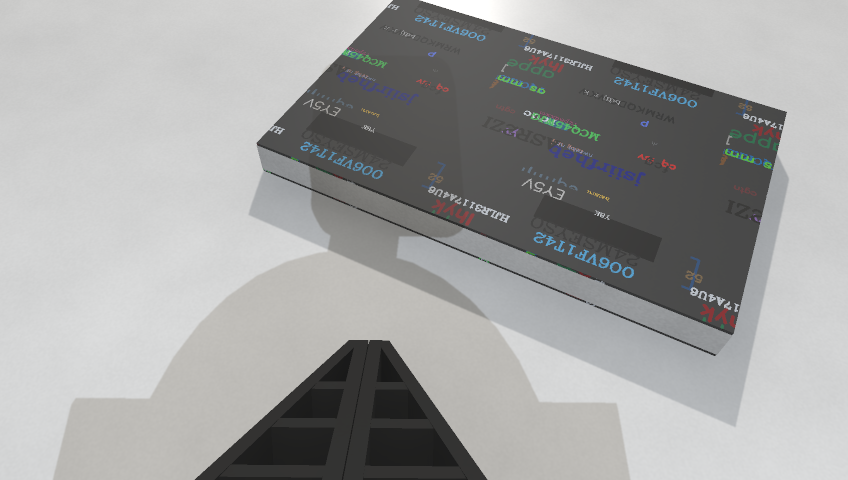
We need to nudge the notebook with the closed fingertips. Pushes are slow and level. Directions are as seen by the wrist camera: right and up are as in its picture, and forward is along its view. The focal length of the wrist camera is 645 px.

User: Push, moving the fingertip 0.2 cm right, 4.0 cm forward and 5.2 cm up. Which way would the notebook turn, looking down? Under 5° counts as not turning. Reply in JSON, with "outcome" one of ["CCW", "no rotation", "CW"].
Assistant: {"outcome": "CW"}

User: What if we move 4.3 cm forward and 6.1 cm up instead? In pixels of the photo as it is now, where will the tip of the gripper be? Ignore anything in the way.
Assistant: (381, 124)

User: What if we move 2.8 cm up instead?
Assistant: (369, 240)

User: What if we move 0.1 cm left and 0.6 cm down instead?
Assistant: (362, 393)
